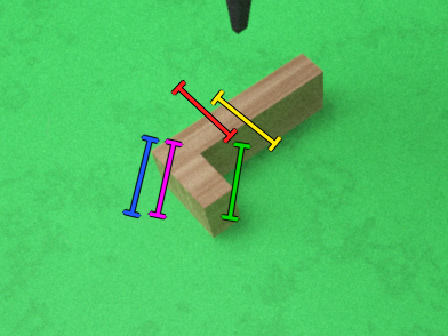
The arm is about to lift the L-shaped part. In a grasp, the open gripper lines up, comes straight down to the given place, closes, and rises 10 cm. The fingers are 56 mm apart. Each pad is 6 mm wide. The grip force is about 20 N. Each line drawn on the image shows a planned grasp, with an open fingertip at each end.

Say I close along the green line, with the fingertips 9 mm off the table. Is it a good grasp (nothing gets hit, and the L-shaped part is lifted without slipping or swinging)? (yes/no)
no
